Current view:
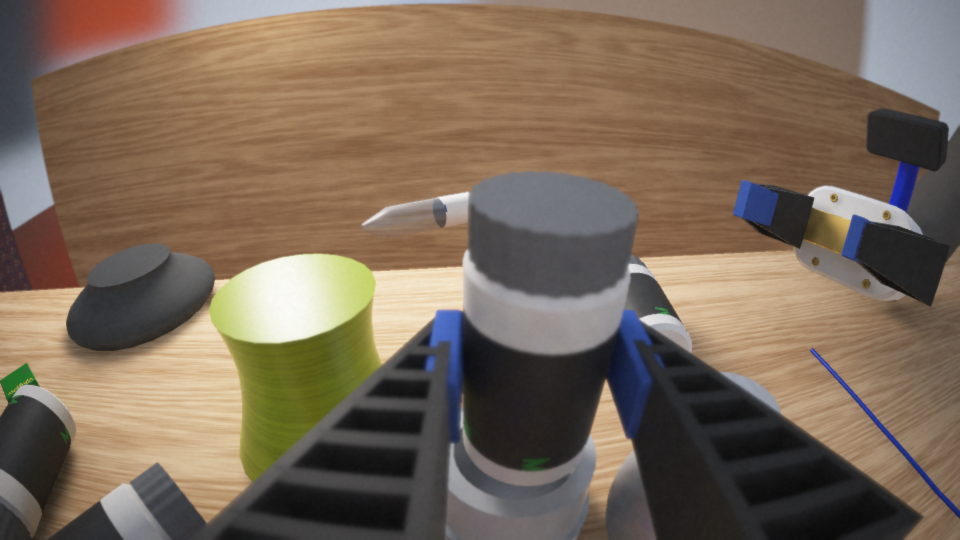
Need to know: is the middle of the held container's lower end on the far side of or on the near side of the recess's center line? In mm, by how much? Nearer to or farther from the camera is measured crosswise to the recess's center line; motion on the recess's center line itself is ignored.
Near side, 0.9 mm

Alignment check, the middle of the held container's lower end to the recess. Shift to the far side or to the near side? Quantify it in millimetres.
Far side, 0.9 mm

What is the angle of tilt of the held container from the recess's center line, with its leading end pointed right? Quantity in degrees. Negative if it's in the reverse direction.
-1.1

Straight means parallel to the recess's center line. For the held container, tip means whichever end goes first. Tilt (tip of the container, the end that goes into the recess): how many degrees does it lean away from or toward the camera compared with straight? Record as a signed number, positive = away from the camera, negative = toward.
3.1°

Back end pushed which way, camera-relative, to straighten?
Away from the camera.
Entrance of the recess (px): (515, 449)
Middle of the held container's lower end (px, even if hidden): (524, 439)
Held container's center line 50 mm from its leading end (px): (544, 289)
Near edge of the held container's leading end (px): (519, 483)
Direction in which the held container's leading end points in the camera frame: [-0.02, 0.86, 0.51]
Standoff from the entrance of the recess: 5.9 mm
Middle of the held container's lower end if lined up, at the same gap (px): (517, 436)
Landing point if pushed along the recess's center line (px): (522, 452)
